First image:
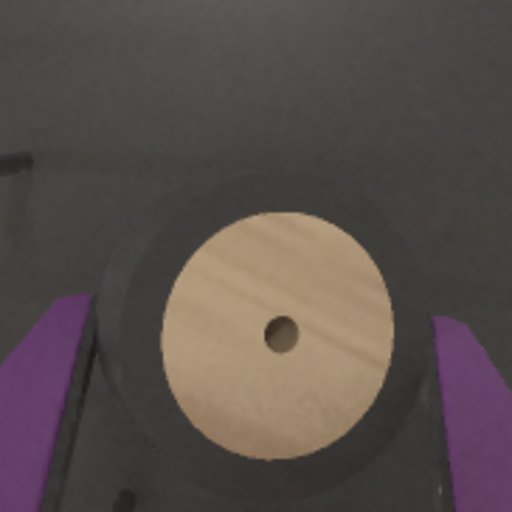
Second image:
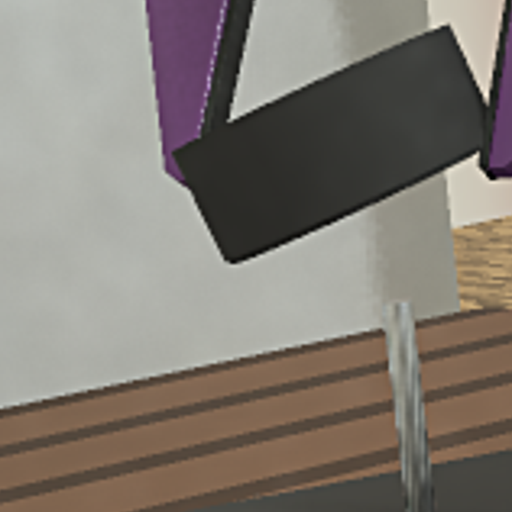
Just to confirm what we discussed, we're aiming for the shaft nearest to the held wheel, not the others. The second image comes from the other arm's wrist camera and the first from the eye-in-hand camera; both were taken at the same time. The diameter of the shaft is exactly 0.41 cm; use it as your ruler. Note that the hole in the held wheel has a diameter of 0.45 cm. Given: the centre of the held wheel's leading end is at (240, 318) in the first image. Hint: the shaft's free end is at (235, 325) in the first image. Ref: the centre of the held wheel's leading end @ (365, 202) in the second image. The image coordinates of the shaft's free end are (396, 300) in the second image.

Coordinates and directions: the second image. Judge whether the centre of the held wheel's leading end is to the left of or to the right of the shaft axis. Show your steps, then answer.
Leading end at (365, 202), shaft at (396, 300)
Gap along the axis ≈ 14.0 mm
Pushed straight on, it lands at (377, 307)
Its miss has a component of 19.6 px to the left
Scale that way ≈ 7.61 px/mm
Offset = 19.6 / 7.61 = 2.6 mm
So: left
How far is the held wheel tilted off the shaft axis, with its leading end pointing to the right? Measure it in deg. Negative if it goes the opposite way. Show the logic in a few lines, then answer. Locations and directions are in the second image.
Leading end at (365, 202)
10 mm back along its center line: (331, 131)
If it were straight, that would be at (356, 125)
The difference has a component of 25.1 px to the left
At about 7.82 px/mm, that's 25.1 / 7.82 = 3.2 mm
Its back end leans asin(3.2 / 10) = 19° that way, so its leading end points to the right
So: +19
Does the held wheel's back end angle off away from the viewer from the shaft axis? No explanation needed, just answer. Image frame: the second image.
yes
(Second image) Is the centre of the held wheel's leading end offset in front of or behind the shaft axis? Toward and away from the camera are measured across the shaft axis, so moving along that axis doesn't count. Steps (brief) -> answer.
Leading end at (365, 202), shaft at (396, 300)
Gap along the axis ≈ 14.0 mm
Pushed straight on, it lands at (377, 307)
Its miss has a component of 4.0 px toward the viewer
Scale that way ≈ 1.45 px/mm
Offset = 4.0 / 1.45 = 2.8 mm
So: in front
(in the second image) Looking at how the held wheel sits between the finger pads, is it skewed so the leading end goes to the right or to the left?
right
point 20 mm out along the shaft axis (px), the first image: (230, 355)
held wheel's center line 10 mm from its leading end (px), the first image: (265, 328)
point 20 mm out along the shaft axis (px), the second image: (379, 151)
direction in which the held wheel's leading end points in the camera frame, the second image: [0.42, 0.90, 0.14]
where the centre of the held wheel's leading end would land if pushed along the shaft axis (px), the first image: (243, 300)
